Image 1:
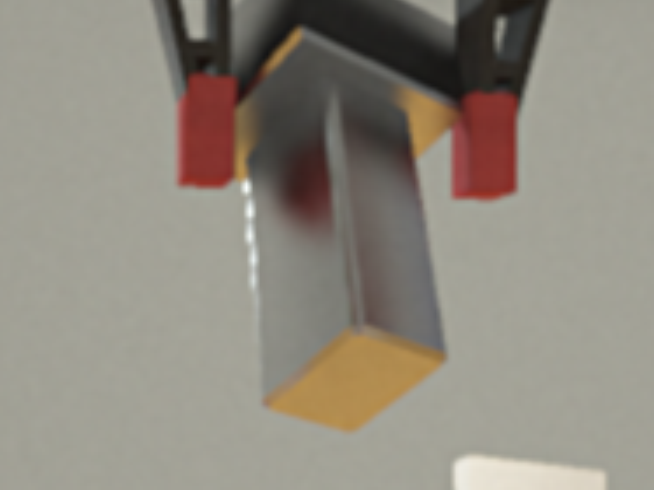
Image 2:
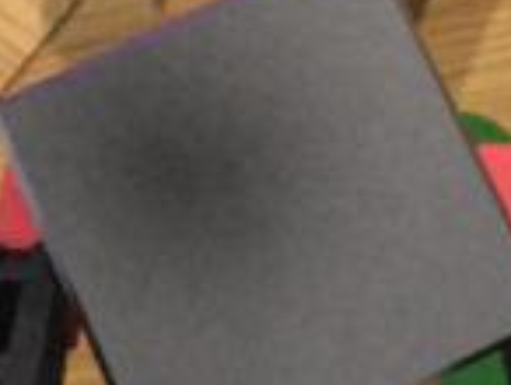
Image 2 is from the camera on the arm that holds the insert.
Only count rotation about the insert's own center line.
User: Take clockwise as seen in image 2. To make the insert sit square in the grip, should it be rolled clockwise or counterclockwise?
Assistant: clockwise

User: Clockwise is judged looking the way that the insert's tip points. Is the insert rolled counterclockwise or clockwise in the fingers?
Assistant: counterclockwise

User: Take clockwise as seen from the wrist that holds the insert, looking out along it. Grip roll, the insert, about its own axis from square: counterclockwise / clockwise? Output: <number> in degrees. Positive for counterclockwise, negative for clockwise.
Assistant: 25
